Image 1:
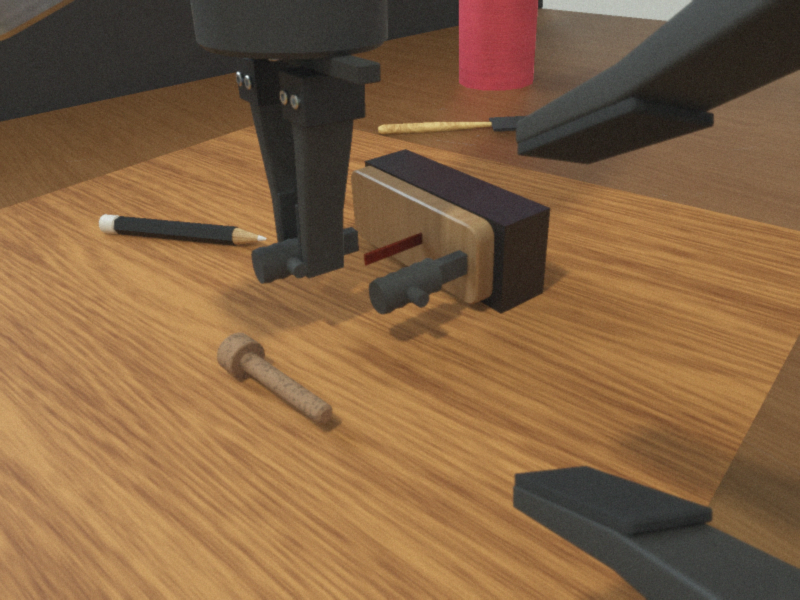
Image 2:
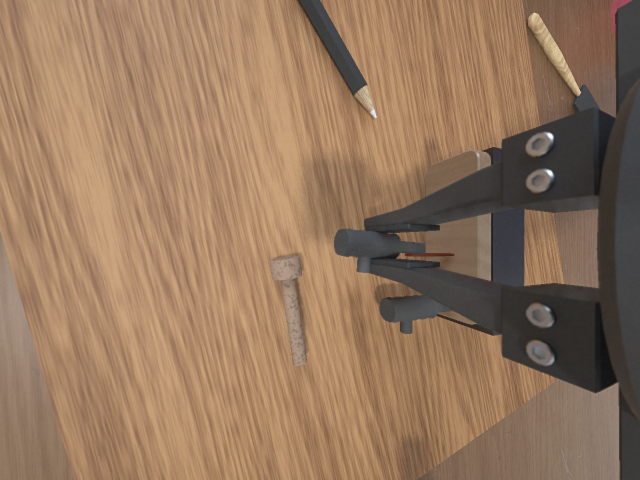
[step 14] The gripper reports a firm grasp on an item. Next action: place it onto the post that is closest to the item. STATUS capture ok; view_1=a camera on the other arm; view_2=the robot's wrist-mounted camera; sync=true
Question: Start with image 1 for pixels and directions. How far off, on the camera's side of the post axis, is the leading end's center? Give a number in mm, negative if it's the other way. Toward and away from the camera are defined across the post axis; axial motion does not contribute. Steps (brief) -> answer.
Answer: Image 1: leading end at [355, 238], post at [365, 259]
Image 2: leading end at [418, 248], post at [408, 254]
Let g be the gap along the axis, d the offset away from image 1's camera, and s the offset downward in image 1
s ≈ -10.3 mm
In image 1 it looks 0.6 mm out along the axis: 0.89 g + 0.46 d + 0.01 s = 0.6
In image 2 it looks -3.3 mm across the axis (down is positive): -0.88 d + 0.48 s = -3.3
Solving: g = 1.8 mm, d = -1.9 mm
Answer: 1.9
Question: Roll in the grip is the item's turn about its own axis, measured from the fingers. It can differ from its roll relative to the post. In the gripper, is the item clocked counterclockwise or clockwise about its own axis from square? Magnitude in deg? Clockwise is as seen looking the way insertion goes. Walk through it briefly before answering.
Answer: Across its leading end, its midline runs from [354, 228] to [356, 248]
Square in the fingers, that would run from [354, 228] to [356, 248]
So it's rolled about 0°
Answer: 0 deg
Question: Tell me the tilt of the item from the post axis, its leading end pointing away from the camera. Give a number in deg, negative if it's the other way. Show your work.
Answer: If it were straight, the item would be seen about 63° from end-on
It's seen about 65° from end-on
Its back end leans 65 - 63 = 2° away from the camera, so its leading end points toward the camera
Answer: -2
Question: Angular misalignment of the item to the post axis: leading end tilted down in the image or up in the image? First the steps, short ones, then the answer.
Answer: Leading end at [355, 238]
30 mm back along its center line: [293, 256]
If it were straight, that would be at [296, 260]
The difference has a component of 4.1 px up in the image
At about 2.38 px/mm, that's 4.1 / 2.38 = 1.7 mm
Its back end leans asin(1.7 / 30) = 3° that way, so its leading end points down in the image
Answer: down
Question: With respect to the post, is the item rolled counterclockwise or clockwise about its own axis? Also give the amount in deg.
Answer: 0 deg
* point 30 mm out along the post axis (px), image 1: [306, 282]
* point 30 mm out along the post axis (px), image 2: [362, 254]
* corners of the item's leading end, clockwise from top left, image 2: [411, 243], [425, 243], [425, 254], [411, 253]
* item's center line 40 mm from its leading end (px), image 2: [352, 243]
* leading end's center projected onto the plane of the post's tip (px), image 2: [420, 248]
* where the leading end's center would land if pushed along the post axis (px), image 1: [358, 237]
